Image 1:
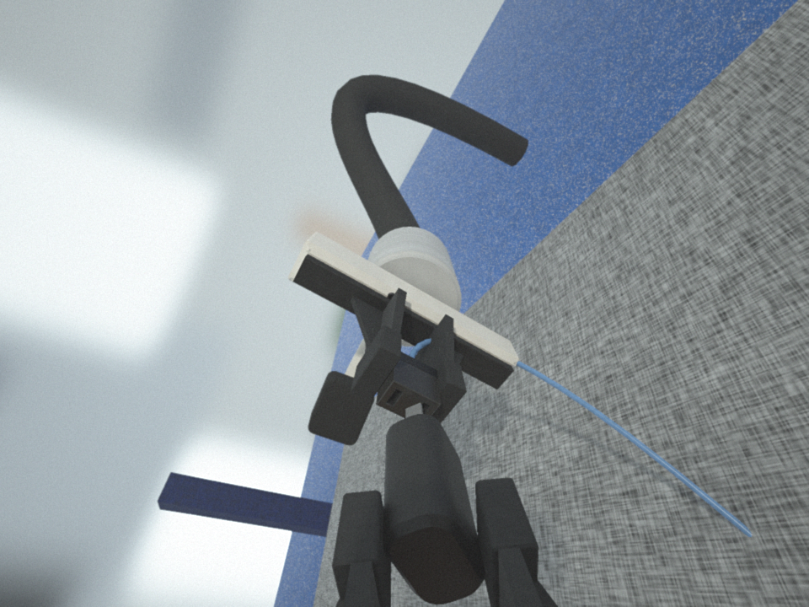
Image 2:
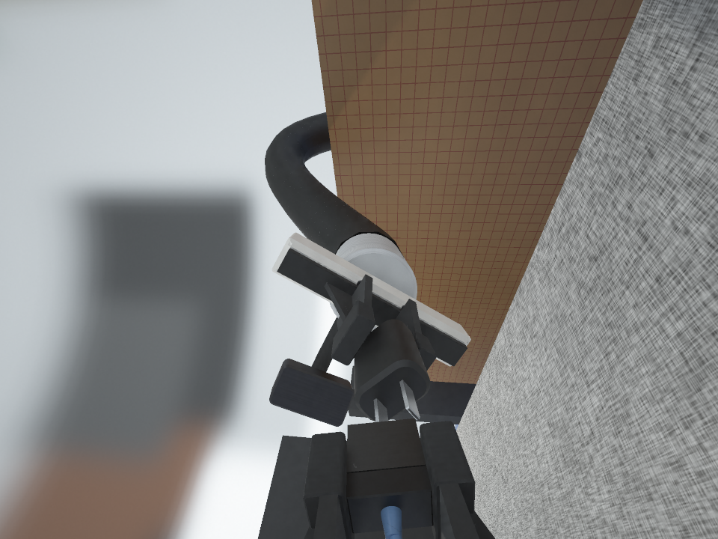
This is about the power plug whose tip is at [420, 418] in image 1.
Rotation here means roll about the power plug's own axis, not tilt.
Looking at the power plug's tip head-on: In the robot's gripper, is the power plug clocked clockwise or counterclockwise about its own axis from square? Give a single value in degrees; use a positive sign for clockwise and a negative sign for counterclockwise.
20
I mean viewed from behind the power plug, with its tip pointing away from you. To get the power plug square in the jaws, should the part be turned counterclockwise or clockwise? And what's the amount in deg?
20 degrees clockwise
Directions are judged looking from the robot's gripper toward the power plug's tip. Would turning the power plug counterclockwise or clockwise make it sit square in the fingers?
clockwise
